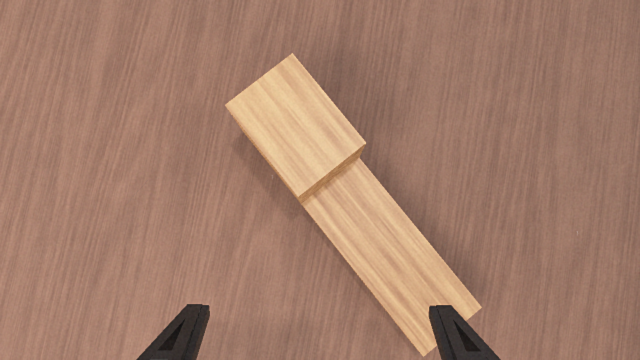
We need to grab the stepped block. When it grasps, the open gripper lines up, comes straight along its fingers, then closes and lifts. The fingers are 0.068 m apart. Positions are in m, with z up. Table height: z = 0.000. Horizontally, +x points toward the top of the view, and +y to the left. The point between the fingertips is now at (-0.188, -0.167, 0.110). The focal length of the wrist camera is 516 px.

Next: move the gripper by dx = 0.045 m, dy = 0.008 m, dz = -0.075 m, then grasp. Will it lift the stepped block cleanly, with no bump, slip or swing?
No.

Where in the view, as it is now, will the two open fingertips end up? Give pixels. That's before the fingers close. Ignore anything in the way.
(229, 190) and (375, 191)

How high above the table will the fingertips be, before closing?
0.036 m

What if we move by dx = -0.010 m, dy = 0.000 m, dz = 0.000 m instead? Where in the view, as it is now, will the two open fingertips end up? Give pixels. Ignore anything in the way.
(209, 343) and (429, 344)

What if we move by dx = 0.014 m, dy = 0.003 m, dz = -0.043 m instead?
(225, 259) and (396, 259)
